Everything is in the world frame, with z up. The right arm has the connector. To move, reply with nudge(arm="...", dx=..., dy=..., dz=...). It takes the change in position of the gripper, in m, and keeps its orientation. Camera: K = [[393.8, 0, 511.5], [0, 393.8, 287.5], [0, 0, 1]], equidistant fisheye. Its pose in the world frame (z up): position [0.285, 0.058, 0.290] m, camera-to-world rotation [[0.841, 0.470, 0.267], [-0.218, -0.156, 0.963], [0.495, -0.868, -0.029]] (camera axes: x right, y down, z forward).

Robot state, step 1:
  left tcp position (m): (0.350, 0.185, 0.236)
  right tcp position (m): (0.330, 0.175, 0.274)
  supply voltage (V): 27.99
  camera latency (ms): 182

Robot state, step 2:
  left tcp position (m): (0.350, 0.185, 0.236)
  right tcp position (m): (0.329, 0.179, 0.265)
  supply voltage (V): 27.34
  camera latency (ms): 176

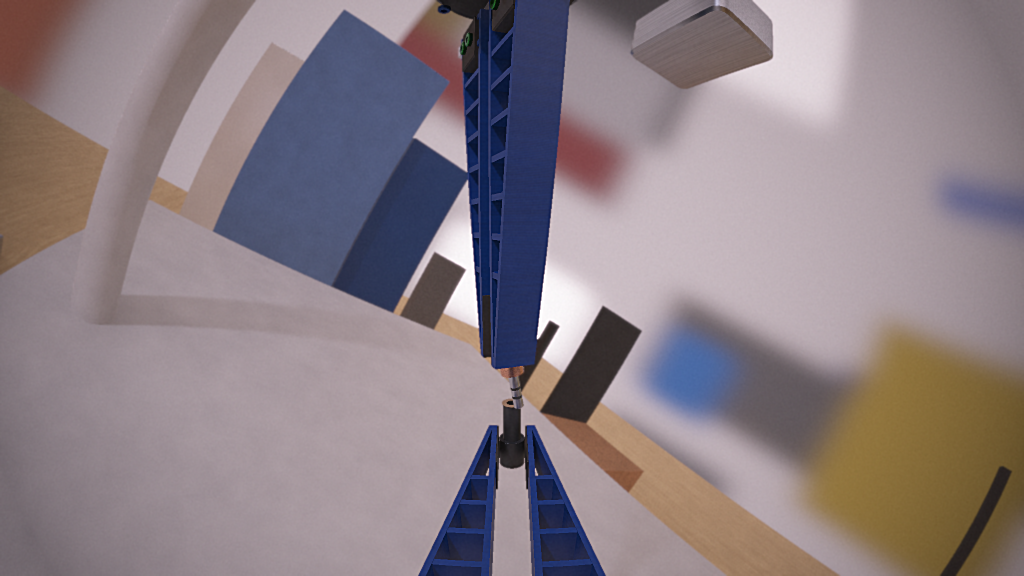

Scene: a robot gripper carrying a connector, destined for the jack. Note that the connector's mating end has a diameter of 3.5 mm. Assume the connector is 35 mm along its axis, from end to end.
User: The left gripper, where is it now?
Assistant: (0.350, 0.185, 0.236)
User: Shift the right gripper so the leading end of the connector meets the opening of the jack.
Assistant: nudge(arm="right", dx=0.000, dy=0.007, dz=-0.002)
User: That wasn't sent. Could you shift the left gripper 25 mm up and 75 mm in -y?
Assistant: nudge(arm="left", dx=0.000, dy=-0.075, dz=0.025)
